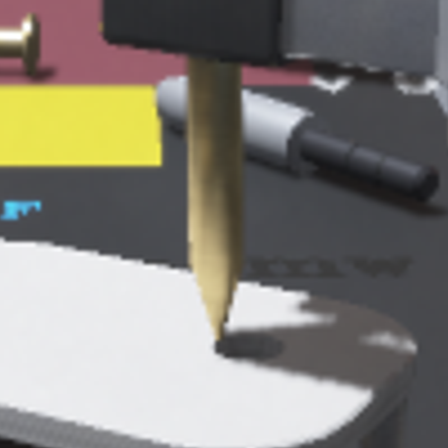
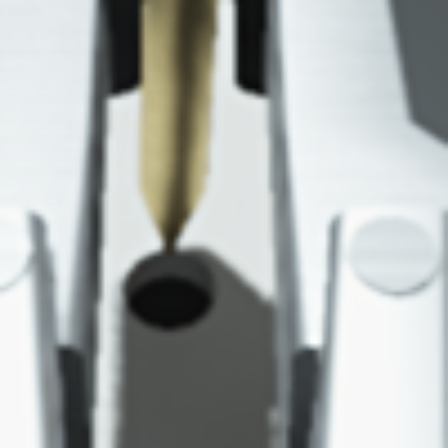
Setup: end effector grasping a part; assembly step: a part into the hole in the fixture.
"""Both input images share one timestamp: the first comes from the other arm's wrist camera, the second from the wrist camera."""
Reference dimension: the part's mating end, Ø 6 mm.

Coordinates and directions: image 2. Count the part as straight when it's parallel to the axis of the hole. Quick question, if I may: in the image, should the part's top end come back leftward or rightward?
It should come back 2° leftward.

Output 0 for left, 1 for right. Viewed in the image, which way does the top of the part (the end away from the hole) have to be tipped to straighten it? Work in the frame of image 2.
0

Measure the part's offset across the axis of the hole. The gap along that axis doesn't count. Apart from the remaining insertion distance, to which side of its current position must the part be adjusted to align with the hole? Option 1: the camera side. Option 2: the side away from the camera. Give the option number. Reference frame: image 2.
1

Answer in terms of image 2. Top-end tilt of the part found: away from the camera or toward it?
The top end is tilted 3° away from the camera.

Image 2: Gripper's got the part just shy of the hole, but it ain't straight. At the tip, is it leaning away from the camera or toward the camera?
Toward
